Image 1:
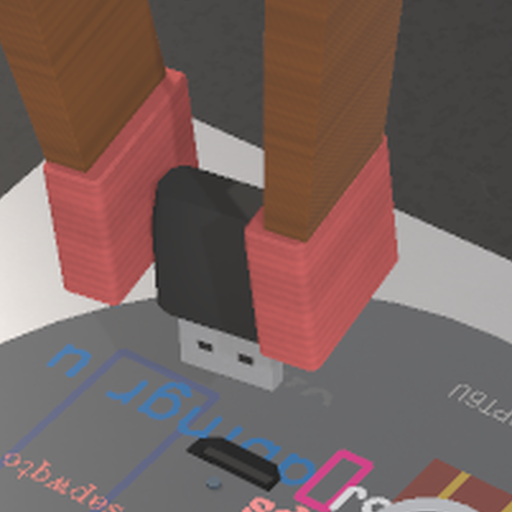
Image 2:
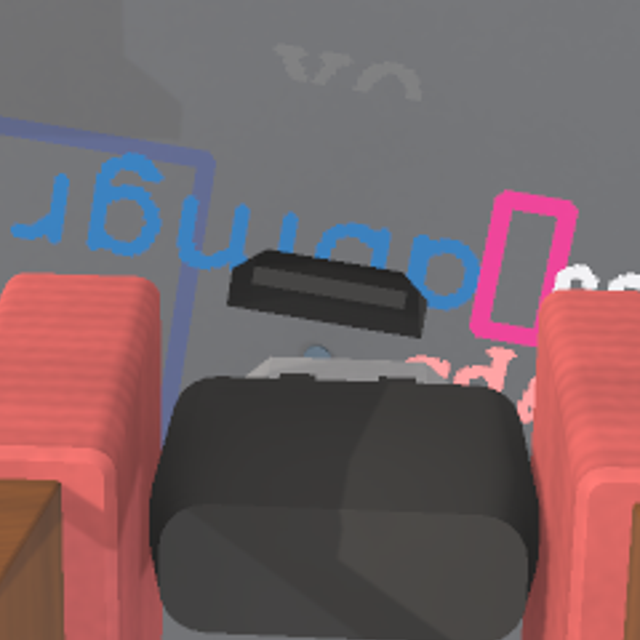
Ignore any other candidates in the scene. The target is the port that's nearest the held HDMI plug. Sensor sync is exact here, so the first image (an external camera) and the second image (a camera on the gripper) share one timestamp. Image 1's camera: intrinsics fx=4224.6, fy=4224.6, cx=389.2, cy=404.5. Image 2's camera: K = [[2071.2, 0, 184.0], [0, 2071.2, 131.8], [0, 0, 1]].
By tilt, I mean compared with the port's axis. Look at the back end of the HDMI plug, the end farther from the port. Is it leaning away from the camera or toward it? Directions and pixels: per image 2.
Toward it
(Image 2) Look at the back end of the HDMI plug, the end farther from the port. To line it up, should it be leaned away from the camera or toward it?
Away
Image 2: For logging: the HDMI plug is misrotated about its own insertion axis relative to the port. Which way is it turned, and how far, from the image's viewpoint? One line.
counterclockwise 8.5 degrees
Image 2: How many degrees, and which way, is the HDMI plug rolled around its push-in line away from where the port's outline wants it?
8.5° counterclockwise.
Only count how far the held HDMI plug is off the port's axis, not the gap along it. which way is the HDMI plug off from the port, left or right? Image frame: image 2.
right
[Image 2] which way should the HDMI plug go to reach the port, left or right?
left
